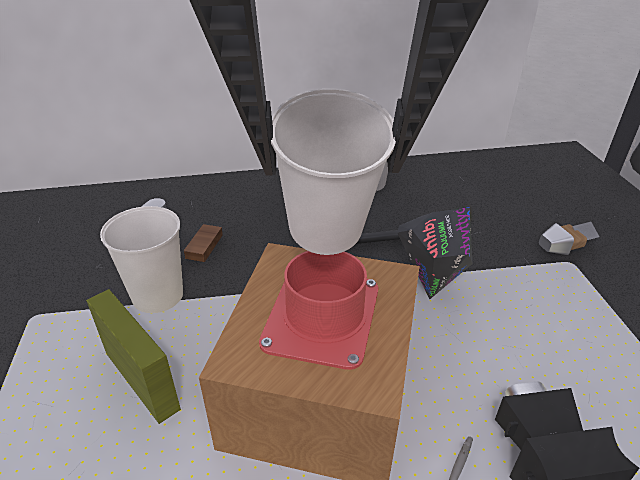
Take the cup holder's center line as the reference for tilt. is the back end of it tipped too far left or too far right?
right

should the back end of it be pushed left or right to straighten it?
left

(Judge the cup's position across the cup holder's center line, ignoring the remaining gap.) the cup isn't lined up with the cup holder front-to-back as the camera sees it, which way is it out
back, away from the camera

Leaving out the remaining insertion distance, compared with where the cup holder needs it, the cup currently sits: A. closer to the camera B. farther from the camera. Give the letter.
B

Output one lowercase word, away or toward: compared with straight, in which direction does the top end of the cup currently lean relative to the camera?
toward

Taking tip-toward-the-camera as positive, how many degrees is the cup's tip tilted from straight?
-16 degrees

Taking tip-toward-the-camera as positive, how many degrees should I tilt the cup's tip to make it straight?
16 degrees
